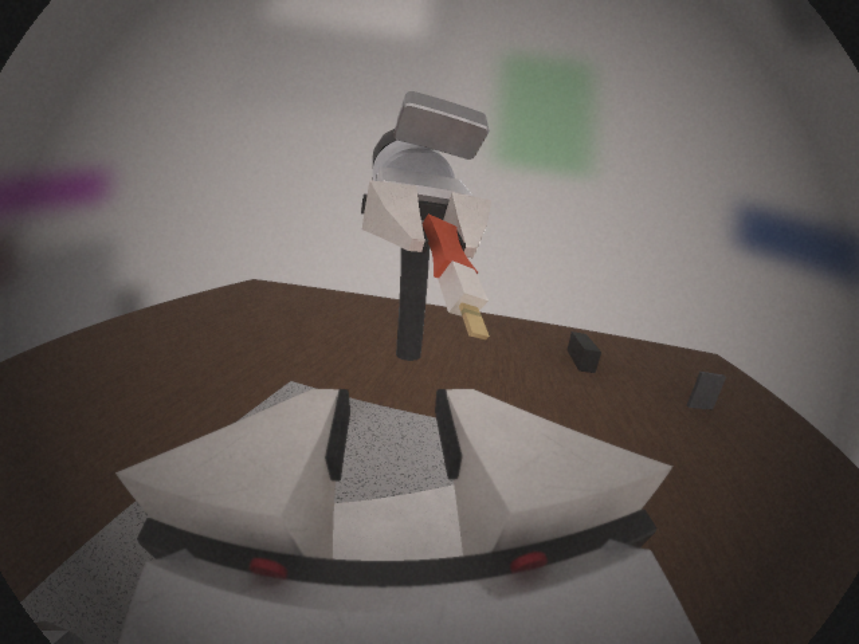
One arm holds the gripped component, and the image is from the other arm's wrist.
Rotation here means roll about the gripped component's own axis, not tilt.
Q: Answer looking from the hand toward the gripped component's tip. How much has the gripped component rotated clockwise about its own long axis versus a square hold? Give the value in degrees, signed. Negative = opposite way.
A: -15.9

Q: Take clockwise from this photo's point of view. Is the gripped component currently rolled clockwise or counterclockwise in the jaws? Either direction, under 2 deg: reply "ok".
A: Clockwise
